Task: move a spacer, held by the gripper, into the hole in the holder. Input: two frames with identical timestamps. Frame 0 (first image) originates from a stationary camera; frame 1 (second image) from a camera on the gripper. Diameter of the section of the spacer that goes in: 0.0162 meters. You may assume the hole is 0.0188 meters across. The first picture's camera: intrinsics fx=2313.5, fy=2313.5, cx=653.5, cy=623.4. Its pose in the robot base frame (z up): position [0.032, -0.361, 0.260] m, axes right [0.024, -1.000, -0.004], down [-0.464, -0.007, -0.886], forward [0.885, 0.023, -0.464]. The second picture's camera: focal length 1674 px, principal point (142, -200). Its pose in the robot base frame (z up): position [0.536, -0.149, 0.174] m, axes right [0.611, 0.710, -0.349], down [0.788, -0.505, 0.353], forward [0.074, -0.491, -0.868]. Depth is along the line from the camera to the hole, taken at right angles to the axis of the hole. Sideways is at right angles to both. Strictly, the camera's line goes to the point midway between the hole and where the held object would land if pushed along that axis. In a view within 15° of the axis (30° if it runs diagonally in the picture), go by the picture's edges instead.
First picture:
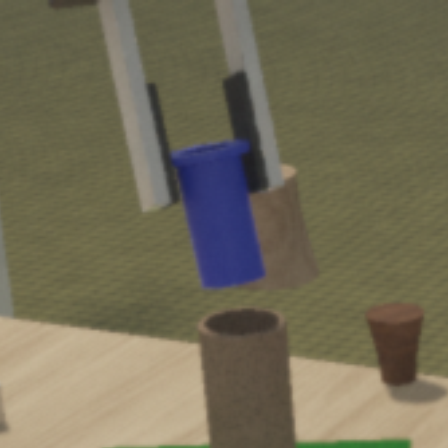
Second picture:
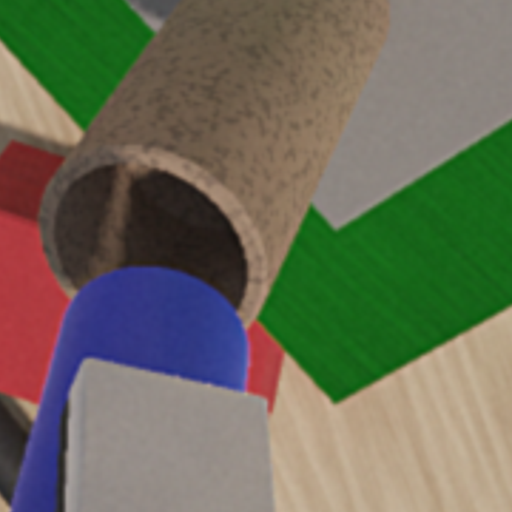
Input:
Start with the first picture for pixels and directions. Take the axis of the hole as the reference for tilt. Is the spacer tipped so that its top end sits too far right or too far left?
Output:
left
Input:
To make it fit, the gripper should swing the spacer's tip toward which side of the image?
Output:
Left
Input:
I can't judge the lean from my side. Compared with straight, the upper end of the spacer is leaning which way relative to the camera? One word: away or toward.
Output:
away
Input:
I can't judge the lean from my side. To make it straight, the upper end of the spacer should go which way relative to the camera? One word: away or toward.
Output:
toward
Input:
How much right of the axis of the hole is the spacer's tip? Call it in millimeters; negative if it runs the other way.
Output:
-1
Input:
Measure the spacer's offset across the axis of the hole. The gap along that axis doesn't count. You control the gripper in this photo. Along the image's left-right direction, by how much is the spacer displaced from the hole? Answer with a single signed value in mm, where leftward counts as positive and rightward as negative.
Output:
+1 mm
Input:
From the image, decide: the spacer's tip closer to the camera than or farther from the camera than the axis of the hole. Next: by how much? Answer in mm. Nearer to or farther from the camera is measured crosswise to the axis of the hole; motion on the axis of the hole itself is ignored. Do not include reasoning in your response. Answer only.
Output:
Farther, 4 mm
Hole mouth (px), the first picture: (241, 321)
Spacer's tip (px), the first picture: (234, 280)
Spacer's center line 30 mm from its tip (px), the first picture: (207, 161)
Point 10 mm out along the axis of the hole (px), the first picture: (238, 283)
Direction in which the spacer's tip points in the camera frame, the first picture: [0.16, 0.93, 0.32]
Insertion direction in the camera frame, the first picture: [0.00, 0.89, 0.46]
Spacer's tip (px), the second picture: (154, 345)
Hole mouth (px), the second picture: (148, 253)
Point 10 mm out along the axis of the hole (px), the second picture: (108, 322)
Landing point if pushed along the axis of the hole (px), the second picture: (190, 278)
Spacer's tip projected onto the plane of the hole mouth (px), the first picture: (237, 316)
